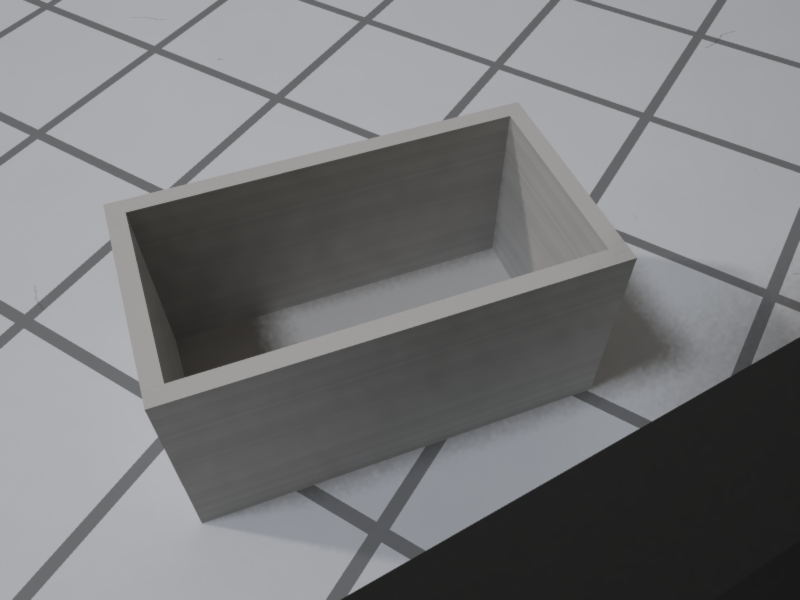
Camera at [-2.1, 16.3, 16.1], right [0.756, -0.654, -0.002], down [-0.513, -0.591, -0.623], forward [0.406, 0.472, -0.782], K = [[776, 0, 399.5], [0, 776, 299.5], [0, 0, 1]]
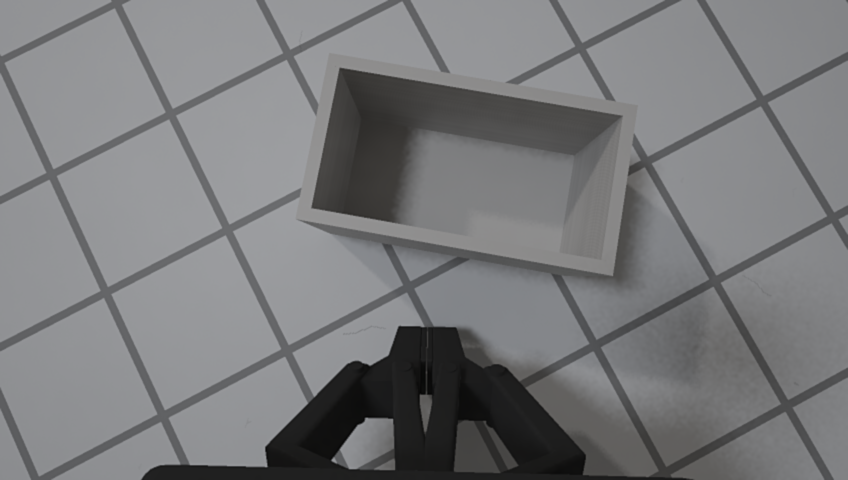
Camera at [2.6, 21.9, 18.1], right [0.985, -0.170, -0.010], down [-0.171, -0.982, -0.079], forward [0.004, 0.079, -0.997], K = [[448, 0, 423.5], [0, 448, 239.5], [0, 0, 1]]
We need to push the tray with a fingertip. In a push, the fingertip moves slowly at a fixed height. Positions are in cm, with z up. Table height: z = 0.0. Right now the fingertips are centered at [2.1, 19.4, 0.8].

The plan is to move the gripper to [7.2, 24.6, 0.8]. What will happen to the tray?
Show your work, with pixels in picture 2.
The push goes from [427, 342] to [532, 186].
In picture 2, it goes mostly up.
The center of mass is at [460, 181]. Projected to the push's height, it's at [458, 188].
The push's line passes right of the center of mass.
Pushing up, right of the center of mass, turns it counterclockwise.
Answer: It slides, and turns counterclockwise by about 35° (seen from above).

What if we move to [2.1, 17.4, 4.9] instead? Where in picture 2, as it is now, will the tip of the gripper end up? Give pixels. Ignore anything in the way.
[438, 434]

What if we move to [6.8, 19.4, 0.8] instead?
[549, 321]

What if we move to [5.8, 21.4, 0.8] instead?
[513, 271]

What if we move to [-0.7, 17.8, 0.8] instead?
[361, 395]

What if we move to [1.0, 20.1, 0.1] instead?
[397, 327]
